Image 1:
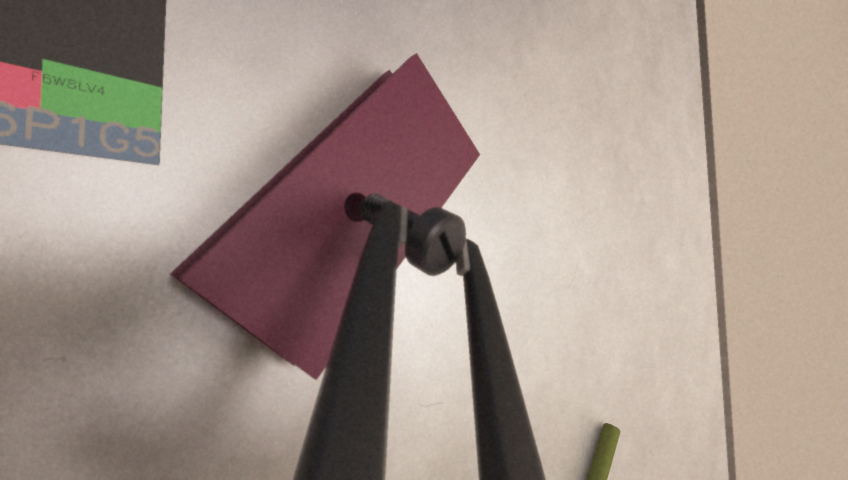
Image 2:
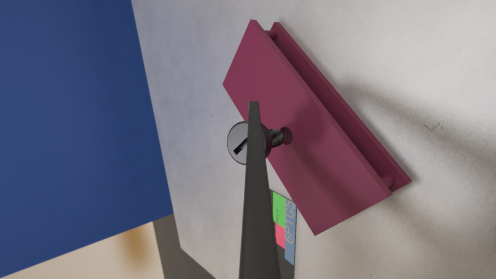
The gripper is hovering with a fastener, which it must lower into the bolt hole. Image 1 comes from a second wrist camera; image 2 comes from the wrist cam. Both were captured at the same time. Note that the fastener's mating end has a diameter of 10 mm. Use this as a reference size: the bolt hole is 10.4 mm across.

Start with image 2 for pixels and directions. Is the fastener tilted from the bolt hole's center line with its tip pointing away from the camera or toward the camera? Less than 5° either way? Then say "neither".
away

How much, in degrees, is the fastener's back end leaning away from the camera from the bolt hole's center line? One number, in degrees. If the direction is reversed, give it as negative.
-25

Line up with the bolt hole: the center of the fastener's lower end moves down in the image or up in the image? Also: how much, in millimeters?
0.3 mm down

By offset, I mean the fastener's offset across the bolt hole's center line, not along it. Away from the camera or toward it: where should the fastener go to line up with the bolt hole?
Away from it
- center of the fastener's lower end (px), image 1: (370, 207)
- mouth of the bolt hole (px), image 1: (357, 207)
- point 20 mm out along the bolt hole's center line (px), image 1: (390, 202)
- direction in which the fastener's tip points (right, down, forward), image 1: [-0.71, -0.39, 0.58]
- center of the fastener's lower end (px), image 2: (275, 137)
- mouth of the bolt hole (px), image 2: (285, 135)
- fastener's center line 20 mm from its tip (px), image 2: (259, 140)
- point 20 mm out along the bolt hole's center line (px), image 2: (257, 143)
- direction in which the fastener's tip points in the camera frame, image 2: [0.48, -0.08, 0.87]
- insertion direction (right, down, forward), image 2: [0.79, -0.19, 0.58]
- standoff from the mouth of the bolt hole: 7.9 mm
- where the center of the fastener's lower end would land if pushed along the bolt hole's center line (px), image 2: (286, 135)
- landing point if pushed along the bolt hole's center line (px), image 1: (358, 208)
